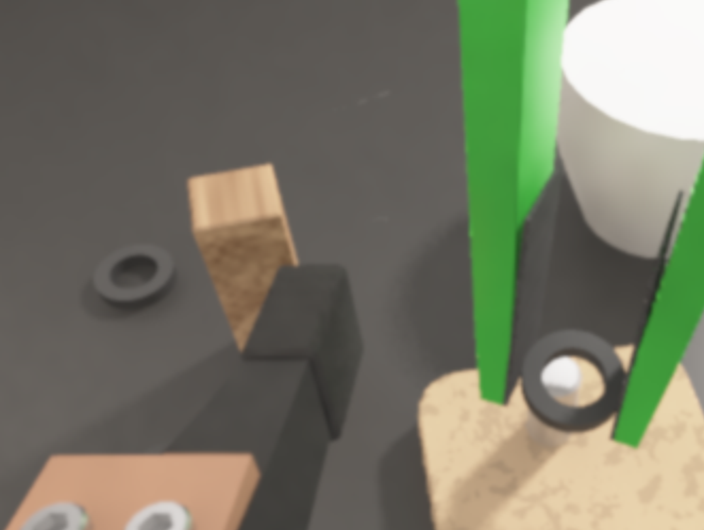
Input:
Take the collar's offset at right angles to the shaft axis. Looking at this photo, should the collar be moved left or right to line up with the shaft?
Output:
It should be moved left.
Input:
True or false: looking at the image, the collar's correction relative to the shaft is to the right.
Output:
False
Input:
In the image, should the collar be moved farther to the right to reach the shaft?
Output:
No
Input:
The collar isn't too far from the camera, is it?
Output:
No, it isn't.
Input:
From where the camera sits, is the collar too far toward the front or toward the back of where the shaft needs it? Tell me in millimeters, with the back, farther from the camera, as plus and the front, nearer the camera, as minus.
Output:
-6.1 mm
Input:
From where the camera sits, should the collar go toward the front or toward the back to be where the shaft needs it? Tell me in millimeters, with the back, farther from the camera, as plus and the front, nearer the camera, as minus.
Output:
+6.1 mm
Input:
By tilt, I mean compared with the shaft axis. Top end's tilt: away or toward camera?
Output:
toward
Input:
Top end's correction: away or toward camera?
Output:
away
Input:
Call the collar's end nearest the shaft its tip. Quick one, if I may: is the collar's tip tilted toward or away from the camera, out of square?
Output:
Away
